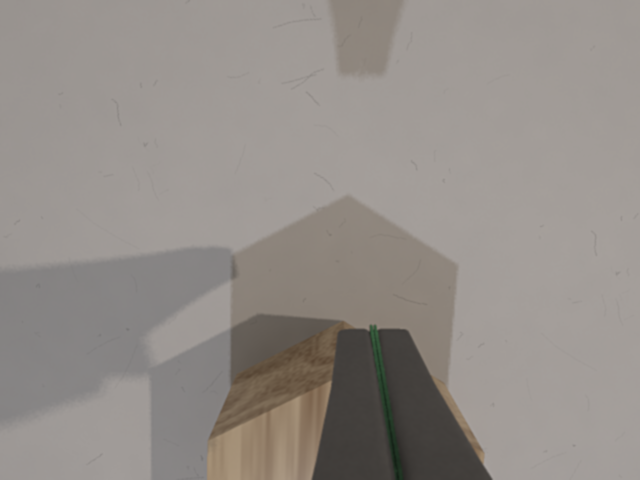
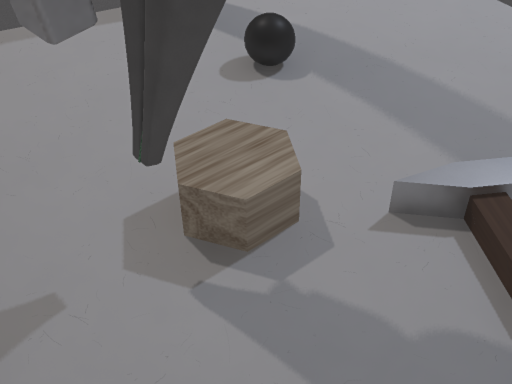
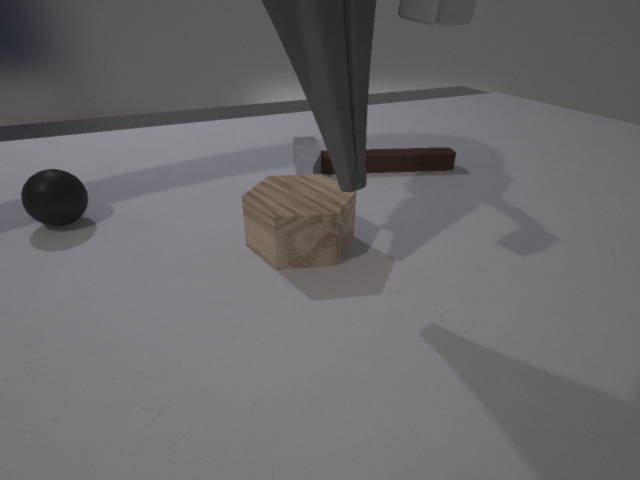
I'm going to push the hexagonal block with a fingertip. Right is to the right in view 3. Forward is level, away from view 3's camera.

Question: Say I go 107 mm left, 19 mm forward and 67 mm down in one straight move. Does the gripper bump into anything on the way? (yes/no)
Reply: yes
